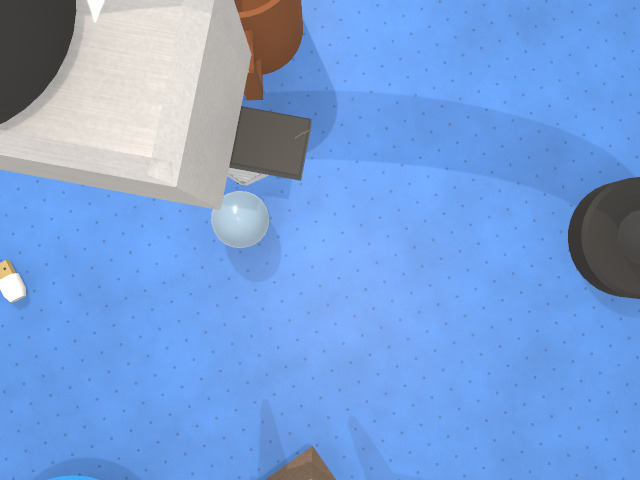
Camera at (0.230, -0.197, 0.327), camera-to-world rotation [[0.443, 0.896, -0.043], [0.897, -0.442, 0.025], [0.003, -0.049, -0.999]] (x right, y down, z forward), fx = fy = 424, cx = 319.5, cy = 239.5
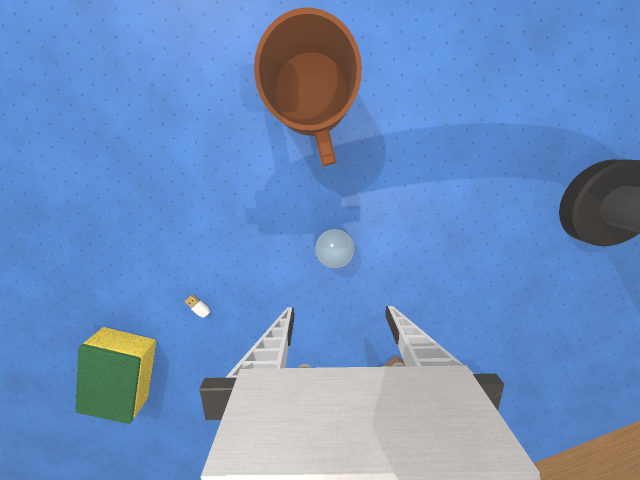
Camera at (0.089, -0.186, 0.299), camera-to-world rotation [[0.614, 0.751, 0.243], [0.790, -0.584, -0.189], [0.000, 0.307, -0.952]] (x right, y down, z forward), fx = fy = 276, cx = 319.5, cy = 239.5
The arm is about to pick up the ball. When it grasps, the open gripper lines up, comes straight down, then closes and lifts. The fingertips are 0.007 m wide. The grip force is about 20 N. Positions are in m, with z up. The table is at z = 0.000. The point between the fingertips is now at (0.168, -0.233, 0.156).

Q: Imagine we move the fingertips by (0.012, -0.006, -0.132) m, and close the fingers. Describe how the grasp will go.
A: It's held firmly, and lifts cleanly.

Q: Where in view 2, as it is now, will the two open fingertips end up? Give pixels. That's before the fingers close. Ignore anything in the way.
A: (307, 254) and (358, 253)

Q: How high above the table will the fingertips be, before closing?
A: 0.025 m
